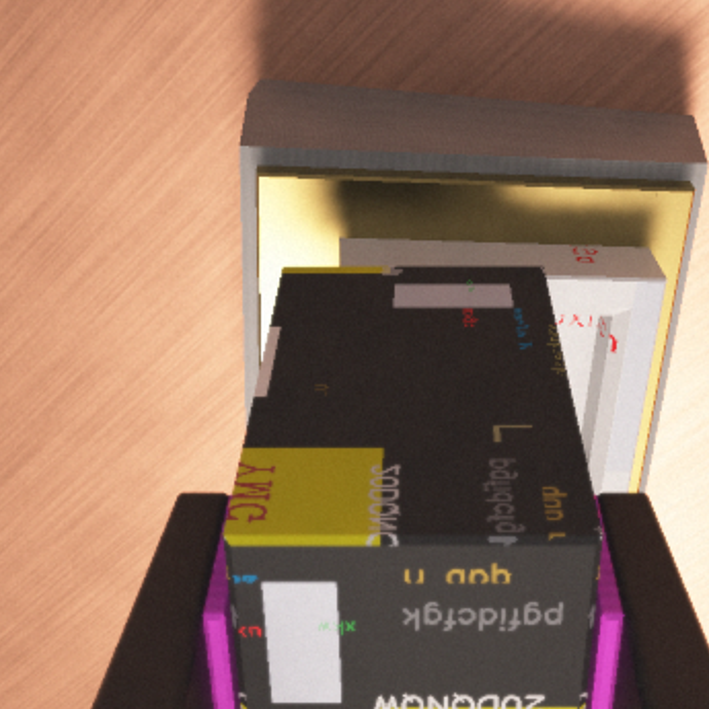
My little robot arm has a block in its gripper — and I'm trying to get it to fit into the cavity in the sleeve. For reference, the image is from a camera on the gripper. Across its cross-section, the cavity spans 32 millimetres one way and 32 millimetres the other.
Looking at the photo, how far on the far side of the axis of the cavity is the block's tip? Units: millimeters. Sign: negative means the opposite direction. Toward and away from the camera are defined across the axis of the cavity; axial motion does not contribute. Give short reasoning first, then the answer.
Tip at (413, 380), cavity at (490, 420)
Gap along the axis ≈ 20.4 mm
Pushed straight in, it lands at (403, 313)
Its miss has a component of 122.7 px nearer to the camera
Scale that way ≈ 6.38 px/mm
Offset = 122.7 / 6.38 = 19.2 mm
Answer: -19.2
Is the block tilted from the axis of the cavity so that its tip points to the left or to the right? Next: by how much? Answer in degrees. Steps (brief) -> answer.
Tip at (413, 380)
50 mm back along its center line: (413, 631)
If it were straight, that would be at (447, 630)
The difference has a component of 33.6 px to the left
At about 10.92 px/mm, that's 33.6 / 10.92 = 3.1 mm
Its back end leans asin(3.1 / 50) = 4° that way, so its tip points to the right
Answer: Right, 4°
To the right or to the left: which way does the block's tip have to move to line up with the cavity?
Right
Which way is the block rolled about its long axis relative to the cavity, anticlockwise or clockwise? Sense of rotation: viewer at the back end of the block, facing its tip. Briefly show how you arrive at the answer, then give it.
Across its tip, its midline runs from (295, 380) to (530, 380)
Matched to the cavity, that would run from (295, 374) to (530, 386)
So it's rolled about 3° anticlockwise
Answer: Anticlockwise
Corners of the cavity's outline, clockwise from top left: (385, 315), (615, 321), (584, 514), (376, 511)
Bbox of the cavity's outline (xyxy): [376, 315, 615, 514]
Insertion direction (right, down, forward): [-0.06, -0.58, 0.82]
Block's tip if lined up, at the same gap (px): (508, 495)
